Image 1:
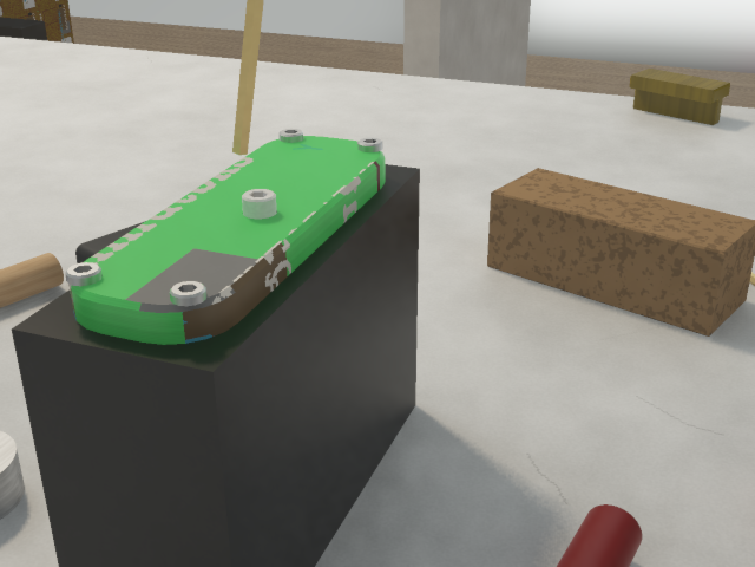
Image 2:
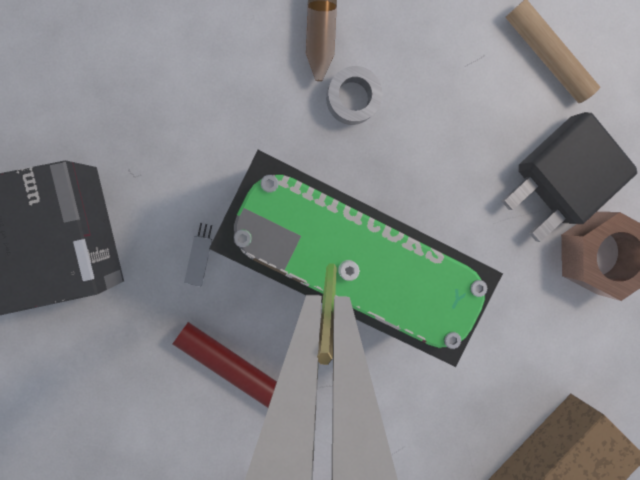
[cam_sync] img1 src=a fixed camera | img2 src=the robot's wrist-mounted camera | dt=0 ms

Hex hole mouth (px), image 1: (258, 194)
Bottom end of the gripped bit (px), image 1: (240, 151)
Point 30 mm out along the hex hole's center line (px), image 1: (249, 47)
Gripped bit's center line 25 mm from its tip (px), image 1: (252, 25)
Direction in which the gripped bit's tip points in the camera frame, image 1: [-0.17, 0.82, 0.54]
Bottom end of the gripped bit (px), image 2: (331, 267)
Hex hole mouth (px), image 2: (349, 271)
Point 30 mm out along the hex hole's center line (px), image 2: (363, 283)
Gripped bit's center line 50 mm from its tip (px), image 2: (327, 325)
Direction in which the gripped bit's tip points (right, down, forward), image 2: [0.04, -0.23, 0.97]
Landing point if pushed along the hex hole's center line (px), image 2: (327, 263)
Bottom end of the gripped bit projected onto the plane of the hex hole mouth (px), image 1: (244, 208)
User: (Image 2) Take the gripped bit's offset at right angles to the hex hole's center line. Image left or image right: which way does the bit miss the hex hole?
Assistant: Image left
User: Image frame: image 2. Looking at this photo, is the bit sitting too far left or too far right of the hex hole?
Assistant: It's sitting too far left.
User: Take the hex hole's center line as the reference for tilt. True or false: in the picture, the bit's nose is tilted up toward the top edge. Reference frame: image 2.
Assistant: True
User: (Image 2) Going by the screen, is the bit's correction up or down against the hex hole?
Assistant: The correction is down on the screen.
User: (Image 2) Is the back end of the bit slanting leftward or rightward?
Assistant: It slants leftward.
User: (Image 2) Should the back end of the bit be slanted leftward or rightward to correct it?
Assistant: It should be slanted rightward.
